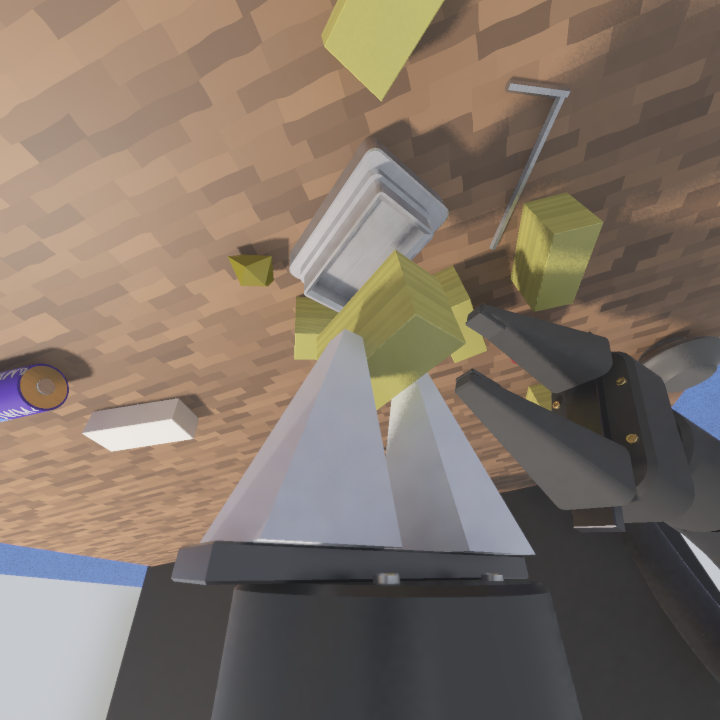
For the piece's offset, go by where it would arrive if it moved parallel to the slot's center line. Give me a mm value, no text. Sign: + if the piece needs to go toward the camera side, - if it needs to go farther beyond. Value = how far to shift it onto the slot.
-0.9

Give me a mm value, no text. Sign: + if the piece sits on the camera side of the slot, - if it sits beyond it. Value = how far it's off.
0.9

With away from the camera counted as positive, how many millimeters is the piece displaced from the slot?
-0.9 mm
